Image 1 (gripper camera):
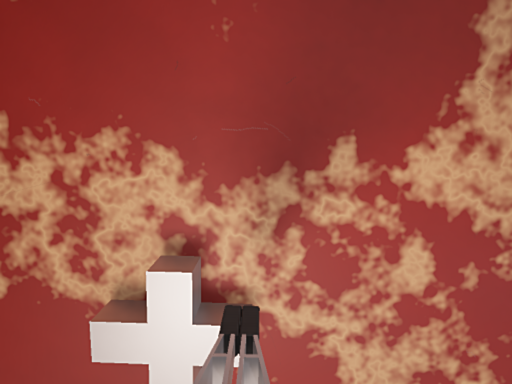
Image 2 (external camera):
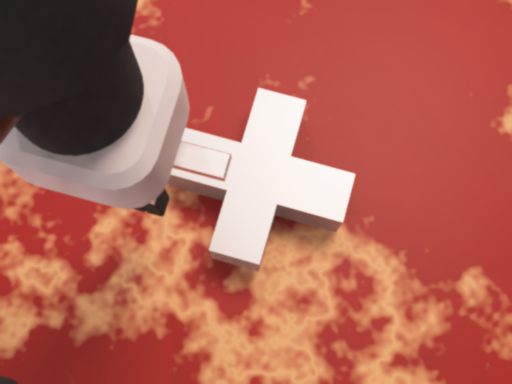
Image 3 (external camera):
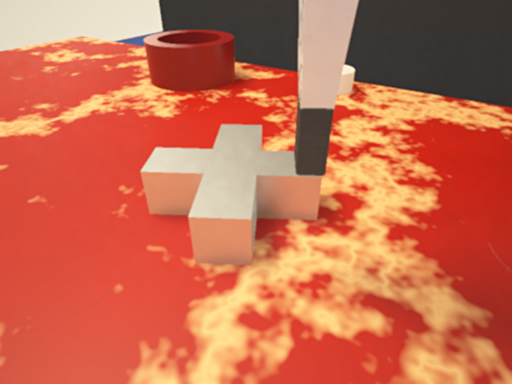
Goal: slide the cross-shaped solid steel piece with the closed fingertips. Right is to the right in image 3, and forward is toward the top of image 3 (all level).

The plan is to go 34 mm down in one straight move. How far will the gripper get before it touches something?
All the way
